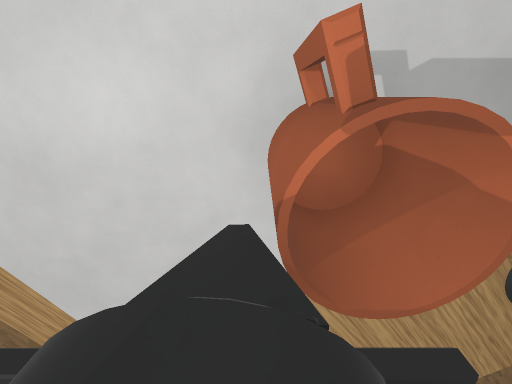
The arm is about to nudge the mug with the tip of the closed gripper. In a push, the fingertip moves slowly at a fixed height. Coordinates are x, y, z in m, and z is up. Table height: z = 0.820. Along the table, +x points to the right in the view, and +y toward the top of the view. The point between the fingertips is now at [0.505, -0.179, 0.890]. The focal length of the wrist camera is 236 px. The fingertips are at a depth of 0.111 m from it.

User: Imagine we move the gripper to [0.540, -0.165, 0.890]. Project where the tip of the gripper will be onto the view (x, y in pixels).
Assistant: [318, 203]

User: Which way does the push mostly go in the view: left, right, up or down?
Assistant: right

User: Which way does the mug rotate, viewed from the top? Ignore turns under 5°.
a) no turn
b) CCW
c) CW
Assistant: a
